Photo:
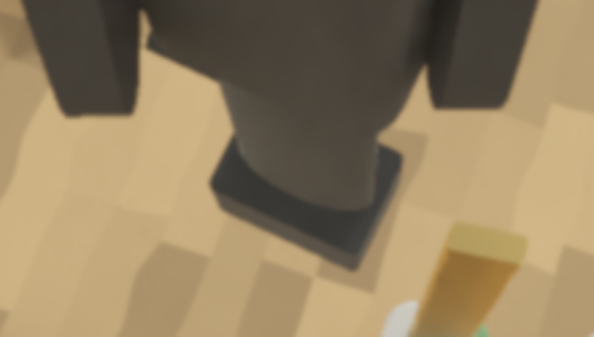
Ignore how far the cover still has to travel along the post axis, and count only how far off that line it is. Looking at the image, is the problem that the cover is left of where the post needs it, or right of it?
It's left of it.

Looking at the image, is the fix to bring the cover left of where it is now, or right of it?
The fix is to bring it right.

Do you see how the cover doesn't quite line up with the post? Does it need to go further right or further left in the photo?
It needs to go further right.

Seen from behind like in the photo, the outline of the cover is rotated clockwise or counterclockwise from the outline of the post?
clockwise

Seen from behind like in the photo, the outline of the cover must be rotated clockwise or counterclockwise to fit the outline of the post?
counterclockwise

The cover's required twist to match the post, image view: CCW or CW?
CCW

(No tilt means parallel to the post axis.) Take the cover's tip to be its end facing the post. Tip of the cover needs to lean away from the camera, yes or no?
No

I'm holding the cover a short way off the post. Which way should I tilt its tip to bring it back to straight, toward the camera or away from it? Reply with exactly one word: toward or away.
toward

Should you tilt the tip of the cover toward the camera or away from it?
toward
